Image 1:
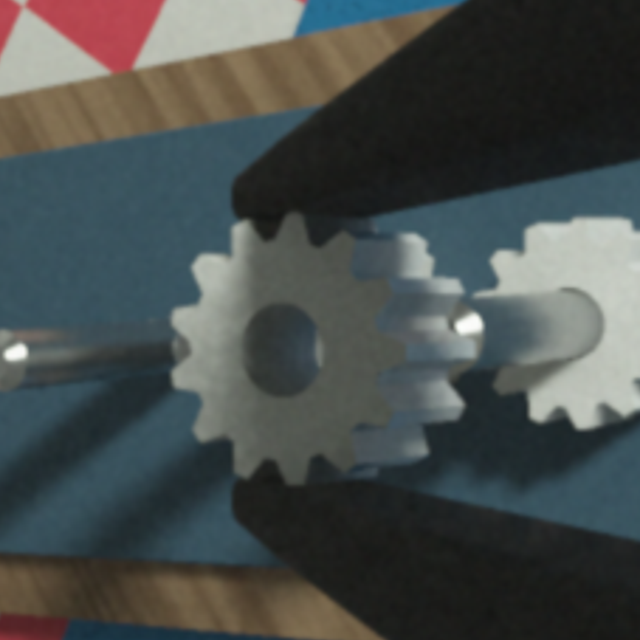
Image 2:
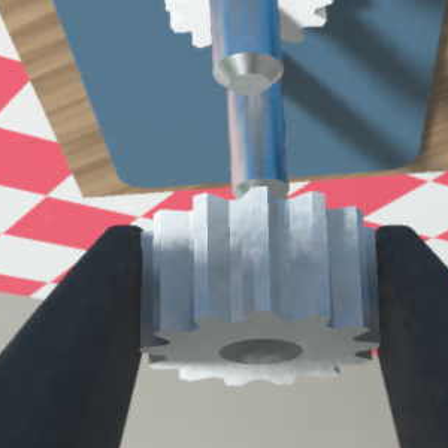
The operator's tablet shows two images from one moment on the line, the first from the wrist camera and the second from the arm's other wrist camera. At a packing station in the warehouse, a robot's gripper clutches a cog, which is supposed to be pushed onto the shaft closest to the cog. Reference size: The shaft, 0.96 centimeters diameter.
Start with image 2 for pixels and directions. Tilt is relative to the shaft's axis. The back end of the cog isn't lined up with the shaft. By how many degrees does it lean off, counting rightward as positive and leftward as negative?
-2.0°
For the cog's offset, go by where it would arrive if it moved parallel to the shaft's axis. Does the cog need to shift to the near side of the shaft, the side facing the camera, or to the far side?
far
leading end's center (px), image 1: [354, 347]
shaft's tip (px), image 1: [439, 337]
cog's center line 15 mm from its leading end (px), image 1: [281, 350]
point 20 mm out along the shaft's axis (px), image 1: [355, 347]
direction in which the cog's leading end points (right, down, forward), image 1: [0.68, 0.00, 0.73]
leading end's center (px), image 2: [257, 238]
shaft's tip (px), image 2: [249, 84]
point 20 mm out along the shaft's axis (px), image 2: [257, 220]
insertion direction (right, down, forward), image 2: [-0.06, -0.94, 0.34]
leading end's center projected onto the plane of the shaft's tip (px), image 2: [247, 77]
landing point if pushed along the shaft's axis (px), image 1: [453, 336]
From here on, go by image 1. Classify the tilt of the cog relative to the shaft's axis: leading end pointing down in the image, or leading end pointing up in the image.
down
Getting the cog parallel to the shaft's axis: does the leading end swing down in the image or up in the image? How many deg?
up, 1.9 deg
